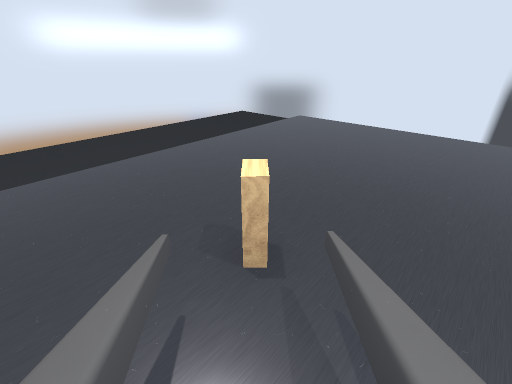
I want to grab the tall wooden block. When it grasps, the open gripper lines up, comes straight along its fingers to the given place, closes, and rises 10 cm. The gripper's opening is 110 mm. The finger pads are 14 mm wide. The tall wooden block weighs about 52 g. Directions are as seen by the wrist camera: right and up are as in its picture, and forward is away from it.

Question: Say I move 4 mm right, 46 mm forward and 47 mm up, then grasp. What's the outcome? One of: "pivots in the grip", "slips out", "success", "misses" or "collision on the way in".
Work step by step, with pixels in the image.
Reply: Open fingertips: [192, 178] and [316, 176]
Their height above the table: 83 mm
Way in: clear.
The fingers overlap it by 23 mm from their tips.
Width at the pads: 22 mm
Once gripped, the pads press on it head-on.
Weight: about 52 g
Center of mass: [255, 213]
The pads can hold that.
Answer: success
